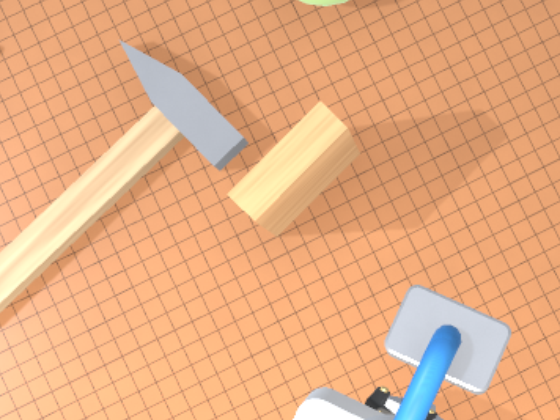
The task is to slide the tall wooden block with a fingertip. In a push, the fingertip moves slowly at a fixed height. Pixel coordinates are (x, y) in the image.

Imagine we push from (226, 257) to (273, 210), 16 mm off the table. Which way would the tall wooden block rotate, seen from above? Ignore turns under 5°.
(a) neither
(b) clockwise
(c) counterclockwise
a
